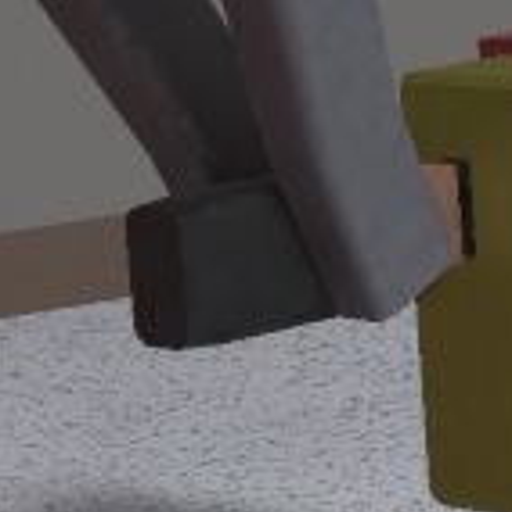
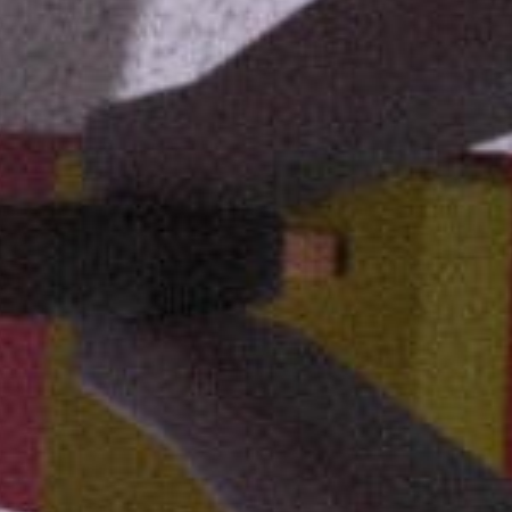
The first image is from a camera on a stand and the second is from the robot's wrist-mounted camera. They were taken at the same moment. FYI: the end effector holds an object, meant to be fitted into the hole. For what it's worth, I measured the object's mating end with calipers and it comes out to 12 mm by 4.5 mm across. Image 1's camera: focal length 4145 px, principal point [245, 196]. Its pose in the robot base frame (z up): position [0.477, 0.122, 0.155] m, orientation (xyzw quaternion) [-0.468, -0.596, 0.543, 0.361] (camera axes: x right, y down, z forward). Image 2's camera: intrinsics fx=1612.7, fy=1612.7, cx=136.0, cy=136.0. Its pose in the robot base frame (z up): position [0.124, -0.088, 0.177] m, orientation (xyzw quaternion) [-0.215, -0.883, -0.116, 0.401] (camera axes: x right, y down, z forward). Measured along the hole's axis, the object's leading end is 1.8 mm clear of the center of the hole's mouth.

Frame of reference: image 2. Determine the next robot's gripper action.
It's lined up and straight, so guide it straight in.
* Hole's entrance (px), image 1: [458, 209]
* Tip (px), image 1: [447, 213]
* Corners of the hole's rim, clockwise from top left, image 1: [439, 157], [469, 159], [476, 262], [447, 259]
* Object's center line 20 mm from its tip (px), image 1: [325, 241]
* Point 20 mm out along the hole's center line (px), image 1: [336, 236]
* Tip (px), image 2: [287, 249]
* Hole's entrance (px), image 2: [298, 249]
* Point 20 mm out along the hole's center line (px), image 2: [181, 252]
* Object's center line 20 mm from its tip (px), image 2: [168, 252]
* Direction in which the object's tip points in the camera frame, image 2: [0.65, 0.04, 0.76]
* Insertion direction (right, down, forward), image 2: [0.65, 0.04, 0.76]
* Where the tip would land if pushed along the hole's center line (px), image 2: [297, 248]
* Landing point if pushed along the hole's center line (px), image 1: [458, 211]
